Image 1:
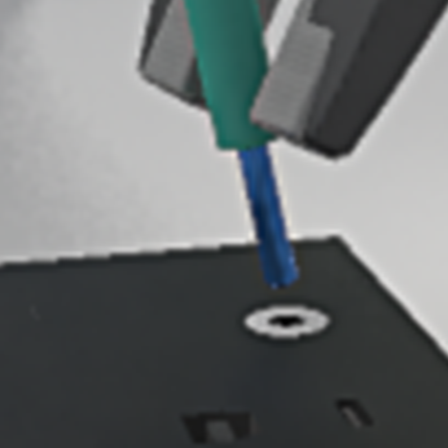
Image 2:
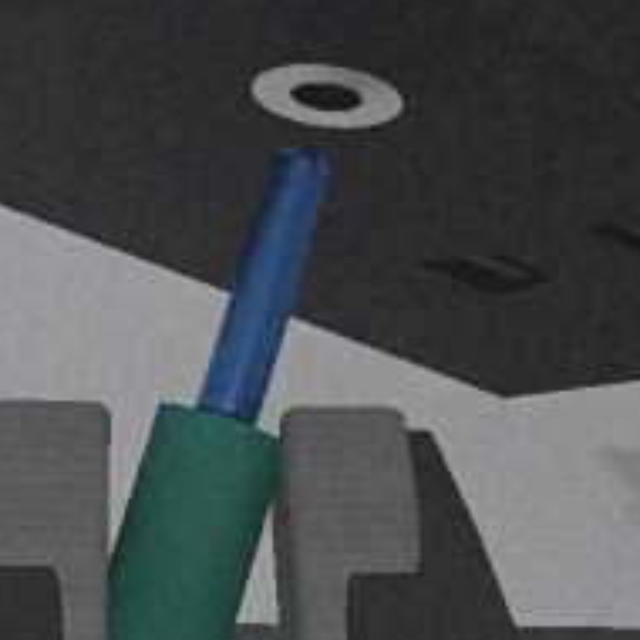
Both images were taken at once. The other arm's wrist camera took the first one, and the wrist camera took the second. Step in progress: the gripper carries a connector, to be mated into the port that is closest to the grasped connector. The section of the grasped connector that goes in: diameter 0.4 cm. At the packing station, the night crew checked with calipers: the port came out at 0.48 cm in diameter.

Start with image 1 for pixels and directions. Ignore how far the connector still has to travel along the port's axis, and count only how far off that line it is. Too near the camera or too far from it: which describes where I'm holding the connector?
Too far from it.
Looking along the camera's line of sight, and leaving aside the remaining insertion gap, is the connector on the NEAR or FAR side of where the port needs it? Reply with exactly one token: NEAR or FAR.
FAR
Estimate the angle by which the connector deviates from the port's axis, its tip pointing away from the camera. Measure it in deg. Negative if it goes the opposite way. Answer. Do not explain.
-1.0
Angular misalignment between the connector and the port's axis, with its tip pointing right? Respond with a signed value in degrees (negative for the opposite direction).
+11.2
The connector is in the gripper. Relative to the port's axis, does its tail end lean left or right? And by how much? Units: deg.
11.2° left
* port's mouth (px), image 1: x=286, y=321
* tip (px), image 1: x=282, y=284
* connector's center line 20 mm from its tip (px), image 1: x=247, y=124
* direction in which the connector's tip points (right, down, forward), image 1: [0.21, 0.91, 0.36]
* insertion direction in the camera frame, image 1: [0.01, 0.92, 0.39]
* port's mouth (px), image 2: x=326, y=96
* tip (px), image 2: x=305, y=157
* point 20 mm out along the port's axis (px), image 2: x=289, y=392
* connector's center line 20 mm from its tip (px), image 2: x=213, y=455
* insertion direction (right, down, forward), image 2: [0.16, -0.90, 0.40]
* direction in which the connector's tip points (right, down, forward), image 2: [0.31, -0.91, 0.27]
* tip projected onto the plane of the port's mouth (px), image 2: x=313, y=93
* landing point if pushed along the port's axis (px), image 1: x=282, y=319
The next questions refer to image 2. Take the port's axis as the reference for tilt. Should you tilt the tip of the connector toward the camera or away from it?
away
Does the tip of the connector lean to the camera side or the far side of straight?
It leans to the camera side, by 6.1°.
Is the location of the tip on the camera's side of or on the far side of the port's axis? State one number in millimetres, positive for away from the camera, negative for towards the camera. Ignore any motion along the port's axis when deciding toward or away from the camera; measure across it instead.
-0.3
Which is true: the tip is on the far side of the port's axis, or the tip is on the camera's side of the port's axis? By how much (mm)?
0.3 mm to the camera's side
